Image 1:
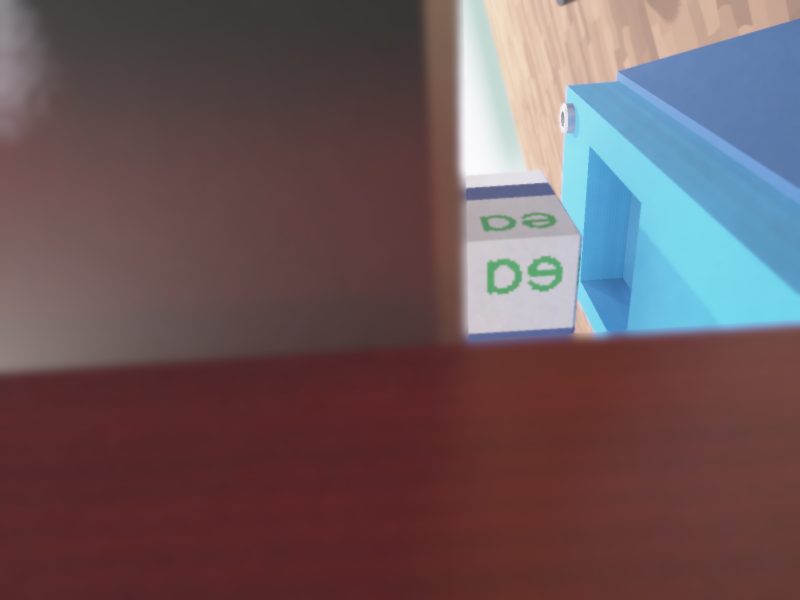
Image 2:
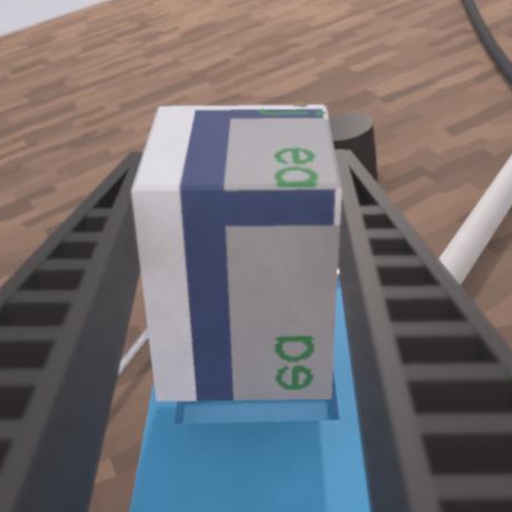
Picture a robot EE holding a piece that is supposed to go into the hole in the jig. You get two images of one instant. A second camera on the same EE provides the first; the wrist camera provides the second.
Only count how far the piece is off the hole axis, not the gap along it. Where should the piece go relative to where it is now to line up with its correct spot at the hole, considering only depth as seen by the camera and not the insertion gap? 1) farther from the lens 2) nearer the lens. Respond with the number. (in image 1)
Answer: 1

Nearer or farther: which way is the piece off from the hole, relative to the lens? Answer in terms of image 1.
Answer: Nearer

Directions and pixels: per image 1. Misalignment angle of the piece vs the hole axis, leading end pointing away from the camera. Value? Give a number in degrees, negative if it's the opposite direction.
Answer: 0

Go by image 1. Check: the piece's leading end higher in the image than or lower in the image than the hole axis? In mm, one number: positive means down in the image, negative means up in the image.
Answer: 4.1

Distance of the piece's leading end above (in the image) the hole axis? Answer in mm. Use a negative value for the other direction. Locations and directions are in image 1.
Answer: -4.1

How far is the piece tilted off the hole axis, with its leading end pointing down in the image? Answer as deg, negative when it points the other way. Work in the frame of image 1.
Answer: 1

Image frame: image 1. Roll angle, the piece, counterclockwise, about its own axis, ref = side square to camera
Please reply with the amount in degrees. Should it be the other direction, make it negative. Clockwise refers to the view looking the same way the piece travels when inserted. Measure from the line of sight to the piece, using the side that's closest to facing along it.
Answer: -29

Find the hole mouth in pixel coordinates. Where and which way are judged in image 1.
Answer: [605, 248]

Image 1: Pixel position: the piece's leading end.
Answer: [556, 275]

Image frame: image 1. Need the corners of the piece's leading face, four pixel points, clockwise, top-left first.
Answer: [543, 173], [582, 236], [570, 385], [537, 302]

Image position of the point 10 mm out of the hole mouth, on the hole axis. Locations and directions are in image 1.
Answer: [550, 252]

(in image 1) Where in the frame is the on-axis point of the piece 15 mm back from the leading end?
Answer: [471, 280]

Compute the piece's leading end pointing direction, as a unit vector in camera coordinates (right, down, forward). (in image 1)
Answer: [1.00, -0.06, -0.02]

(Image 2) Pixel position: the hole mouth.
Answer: [257, 364]

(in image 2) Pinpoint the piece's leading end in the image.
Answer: [246, 343]

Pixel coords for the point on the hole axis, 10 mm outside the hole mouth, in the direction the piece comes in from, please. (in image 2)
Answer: [255, 324]

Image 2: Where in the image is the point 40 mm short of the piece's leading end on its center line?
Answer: [239, 146]

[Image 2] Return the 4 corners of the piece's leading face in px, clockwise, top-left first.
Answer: [177, 297], [317, 296], [327, 399], [160, 401]

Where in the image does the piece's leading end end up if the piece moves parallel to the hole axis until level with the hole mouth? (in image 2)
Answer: [248, 384]

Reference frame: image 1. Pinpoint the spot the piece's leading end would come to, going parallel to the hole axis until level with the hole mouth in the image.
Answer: [613, 270]

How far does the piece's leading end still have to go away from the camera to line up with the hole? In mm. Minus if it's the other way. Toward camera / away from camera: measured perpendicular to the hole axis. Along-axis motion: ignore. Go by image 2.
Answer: 5.3

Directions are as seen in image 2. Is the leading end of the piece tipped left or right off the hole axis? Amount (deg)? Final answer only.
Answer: left, 1°

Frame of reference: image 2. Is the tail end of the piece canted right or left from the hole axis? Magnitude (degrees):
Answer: right, 1°
